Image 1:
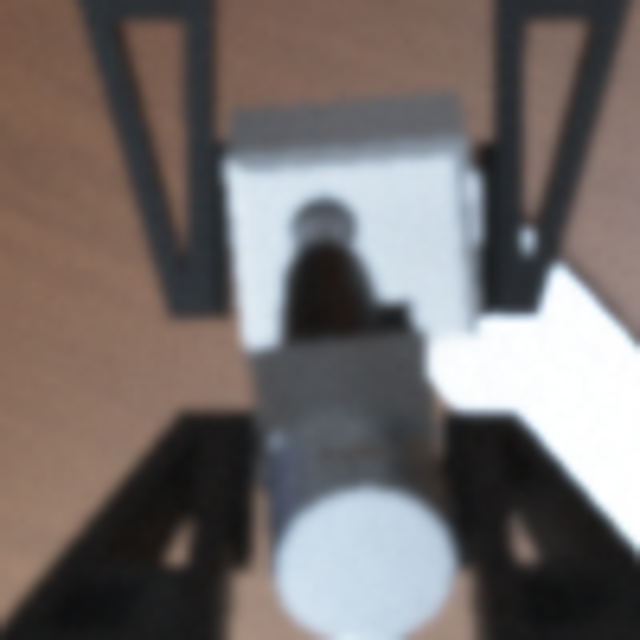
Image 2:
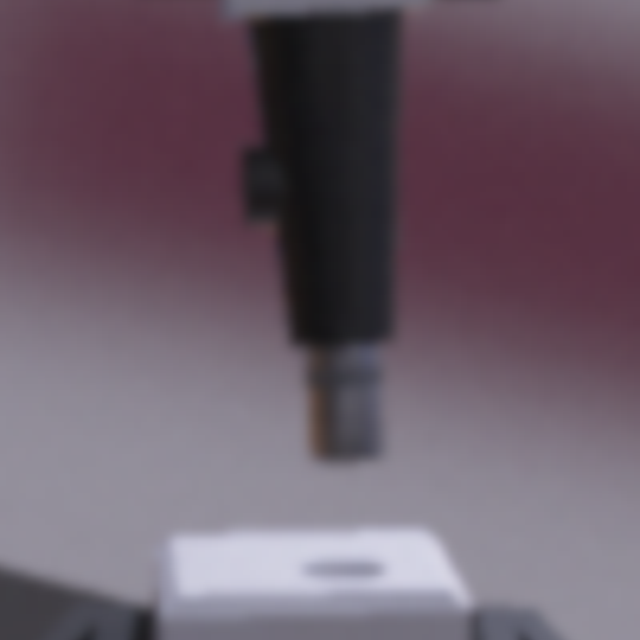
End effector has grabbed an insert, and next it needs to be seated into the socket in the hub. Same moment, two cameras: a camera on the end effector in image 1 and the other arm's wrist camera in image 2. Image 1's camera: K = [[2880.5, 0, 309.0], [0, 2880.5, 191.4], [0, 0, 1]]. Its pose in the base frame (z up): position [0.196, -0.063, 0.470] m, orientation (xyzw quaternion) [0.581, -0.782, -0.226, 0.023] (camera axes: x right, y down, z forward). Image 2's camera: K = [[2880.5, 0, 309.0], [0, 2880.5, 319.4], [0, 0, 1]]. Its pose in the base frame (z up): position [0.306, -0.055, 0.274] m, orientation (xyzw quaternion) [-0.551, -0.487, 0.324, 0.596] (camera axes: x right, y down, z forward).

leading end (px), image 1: (321, 242)
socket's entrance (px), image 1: (324, 229)
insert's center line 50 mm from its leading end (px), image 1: (360, 533)
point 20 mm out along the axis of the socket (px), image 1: (325, 308)
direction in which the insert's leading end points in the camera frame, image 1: [-0.05, -0.39, 0.92]
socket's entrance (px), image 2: (344, 569)
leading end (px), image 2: (348, 458)
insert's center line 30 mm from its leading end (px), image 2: (325, 32)
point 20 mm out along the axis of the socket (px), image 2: (343, 293)
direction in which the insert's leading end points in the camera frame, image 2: [0.06, 1.00, 0.08]
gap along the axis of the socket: 8 mm
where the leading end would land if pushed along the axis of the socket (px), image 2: (349, 575)
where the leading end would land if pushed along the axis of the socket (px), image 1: (321, 211)
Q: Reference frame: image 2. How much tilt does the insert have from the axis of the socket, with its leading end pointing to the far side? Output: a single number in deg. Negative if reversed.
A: -5
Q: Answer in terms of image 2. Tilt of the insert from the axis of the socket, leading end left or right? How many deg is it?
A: right, 3°
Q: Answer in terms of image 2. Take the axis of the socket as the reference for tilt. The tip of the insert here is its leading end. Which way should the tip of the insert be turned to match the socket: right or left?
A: Left
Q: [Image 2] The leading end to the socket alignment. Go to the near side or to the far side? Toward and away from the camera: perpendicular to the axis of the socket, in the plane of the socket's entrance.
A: far side
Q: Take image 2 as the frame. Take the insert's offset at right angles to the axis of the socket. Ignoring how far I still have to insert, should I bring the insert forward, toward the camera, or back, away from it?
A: I should bring it back.
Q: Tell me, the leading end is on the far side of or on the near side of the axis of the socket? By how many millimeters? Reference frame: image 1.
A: near side, 2 mm
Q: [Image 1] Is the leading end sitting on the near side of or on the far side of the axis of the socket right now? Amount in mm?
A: near side, 2 mm
